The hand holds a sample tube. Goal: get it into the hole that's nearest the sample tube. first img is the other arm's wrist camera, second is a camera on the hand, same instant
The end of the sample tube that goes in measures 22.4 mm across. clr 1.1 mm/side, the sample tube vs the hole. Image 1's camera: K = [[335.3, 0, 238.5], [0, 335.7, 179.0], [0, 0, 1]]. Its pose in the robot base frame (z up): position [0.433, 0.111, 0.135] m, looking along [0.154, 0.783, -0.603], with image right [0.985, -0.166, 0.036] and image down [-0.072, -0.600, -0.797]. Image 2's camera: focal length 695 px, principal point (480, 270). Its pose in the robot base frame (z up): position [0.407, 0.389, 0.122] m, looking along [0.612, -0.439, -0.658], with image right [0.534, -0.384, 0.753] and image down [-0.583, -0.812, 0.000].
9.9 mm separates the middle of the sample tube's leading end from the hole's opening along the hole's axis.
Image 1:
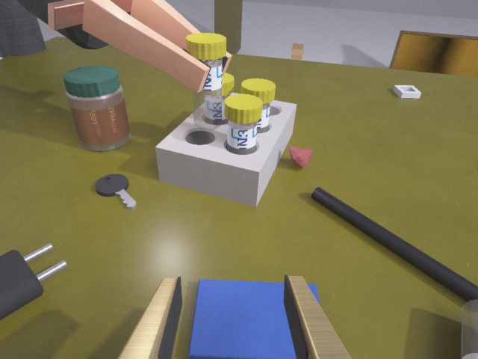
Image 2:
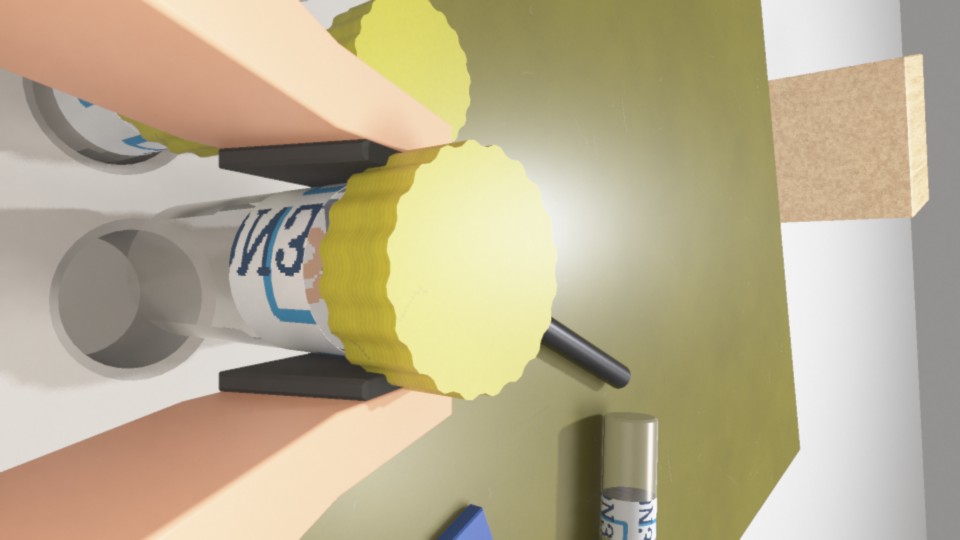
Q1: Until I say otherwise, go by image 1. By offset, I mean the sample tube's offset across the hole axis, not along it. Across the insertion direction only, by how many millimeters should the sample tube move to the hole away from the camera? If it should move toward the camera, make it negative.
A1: -2.0 mm
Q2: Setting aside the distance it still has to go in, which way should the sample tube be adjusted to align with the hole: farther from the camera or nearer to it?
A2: Nearer
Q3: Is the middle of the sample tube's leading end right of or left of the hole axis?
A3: Right
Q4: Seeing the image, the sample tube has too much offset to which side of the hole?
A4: The right
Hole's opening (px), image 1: (200, 135)
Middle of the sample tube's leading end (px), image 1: (208, 123)
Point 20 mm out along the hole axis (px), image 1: (199, 113)
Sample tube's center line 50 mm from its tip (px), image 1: (206, 61)
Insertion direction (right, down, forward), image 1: [-0.04, 0.80, 0.60]
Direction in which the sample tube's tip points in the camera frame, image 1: [-0.04, 0.80, 0.60]
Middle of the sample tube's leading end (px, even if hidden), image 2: (191, 270)
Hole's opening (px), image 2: (140, 299)
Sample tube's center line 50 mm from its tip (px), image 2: (385, 270)
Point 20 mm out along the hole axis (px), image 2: (194, 302)
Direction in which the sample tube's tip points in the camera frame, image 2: [-0.75, 0.00, 0.66]
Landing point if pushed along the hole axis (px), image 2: (165, 270)
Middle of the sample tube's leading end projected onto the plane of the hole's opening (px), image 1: (208, 134)
